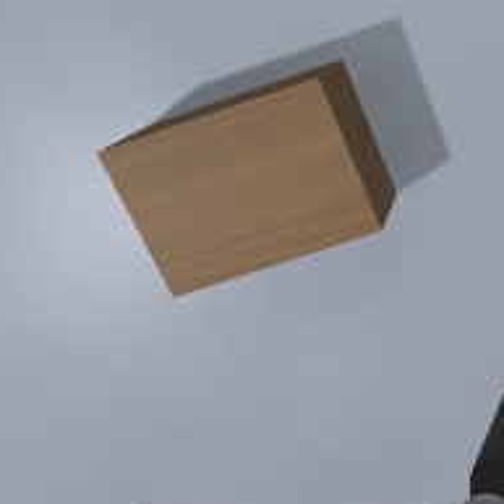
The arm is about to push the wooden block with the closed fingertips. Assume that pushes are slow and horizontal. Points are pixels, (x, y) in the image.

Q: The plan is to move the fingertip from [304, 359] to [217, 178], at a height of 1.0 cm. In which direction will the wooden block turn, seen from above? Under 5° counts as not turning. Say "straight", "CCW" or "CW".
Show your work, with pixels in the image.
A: In the image, it goes mostly up.
The center of mass is at [260, 174]. Projected to the push's height, it's at [265, 169].
The push's line passes left of the center of mass.
Pushing up, left of the center of mass, turns it clockwise.
Answer: CW
